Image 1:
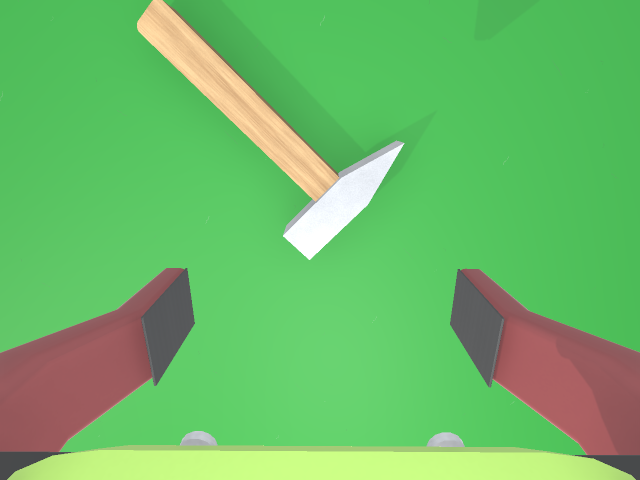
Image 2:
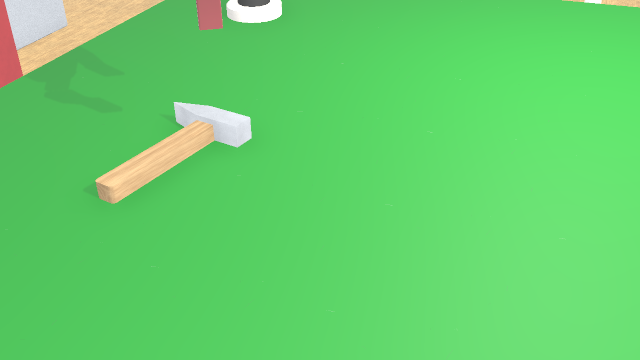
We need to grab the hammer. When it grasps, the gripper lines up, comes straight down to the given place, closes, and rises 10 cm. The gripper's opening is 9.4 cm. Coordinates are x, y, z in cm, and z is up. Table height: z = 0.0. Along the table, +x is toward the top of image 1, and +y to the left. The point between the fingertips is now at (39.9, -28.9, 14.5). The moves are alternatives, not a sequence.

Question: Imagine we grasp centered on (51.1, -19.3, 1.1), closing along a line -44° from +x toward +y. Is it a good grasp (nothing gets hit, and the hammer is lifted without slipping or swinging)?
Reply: No

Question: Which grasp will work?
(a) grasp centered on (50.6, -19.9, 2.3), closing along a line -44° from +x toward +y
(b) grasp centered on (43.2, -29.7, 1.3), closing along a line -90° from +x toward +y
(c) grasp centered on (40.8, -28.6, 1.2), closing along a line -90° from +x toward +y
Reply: (c)

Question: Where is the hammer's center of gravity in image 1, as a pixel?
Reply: (328, 195)

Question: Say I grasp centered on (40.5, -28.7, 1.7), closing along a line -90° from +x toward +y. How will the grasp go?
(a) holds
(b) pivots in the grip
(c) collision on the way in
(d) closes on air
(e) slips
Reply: a

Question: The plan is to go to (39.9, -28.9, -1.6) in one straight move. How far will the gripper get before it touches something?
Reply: About 14.6 cm

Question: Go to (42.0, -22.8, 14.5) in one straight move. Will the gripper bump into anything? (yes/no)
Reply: no

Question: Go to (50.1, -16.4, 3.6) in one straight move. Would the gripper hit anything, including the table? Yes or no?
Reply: No
